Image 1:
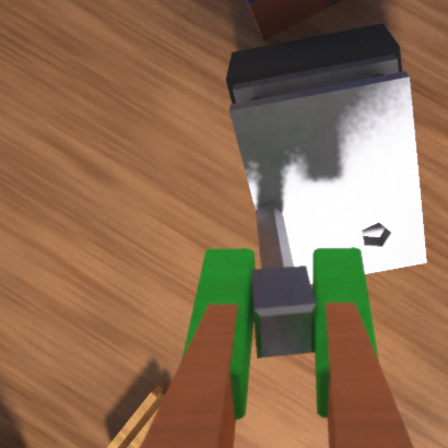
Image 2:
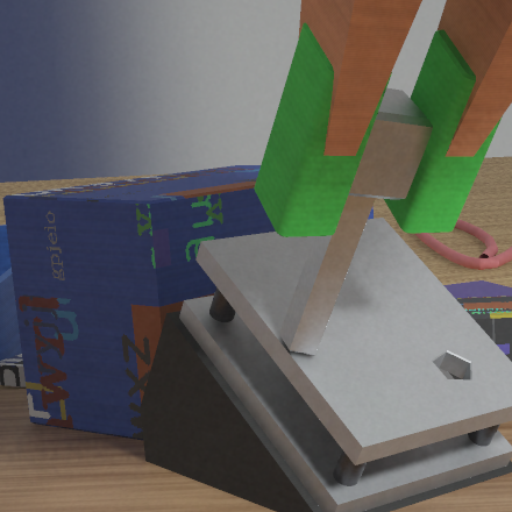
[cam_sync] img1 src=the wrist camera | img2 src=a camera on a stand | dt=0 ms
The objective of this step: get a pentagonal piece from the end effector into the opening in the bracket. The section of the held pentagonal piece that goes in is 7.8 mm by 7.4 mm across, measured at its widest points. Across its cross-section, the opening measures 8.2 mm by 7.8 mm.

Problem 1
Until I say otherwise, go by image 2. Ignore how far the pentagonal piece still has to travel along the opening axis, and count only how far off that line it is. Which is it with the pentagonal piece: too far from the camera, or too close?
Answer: Too close to the camera, 12.6 mm.
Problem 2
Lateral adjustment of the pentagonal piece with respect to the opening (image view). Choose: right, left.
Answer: Right
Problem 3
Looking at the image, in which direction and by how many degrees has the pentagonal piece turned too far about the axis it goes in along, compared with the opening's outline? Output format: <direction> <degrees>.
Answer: clockwise 10
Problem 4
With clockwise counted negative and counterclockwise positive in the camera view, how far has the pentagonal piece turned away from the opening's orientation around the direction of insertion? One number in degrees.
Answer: -10°
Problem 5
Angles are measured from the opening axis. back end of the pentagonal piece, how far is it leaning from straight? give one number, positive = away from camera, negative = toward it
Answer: +7°
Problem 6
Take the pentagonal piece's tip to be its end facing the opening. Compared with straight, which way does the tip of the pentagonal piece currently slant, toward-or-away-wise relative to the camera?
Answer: Toward the camera
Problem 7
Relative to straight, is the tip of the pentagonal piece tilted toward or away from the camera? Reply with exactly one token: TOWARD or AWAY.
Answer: TOWARD
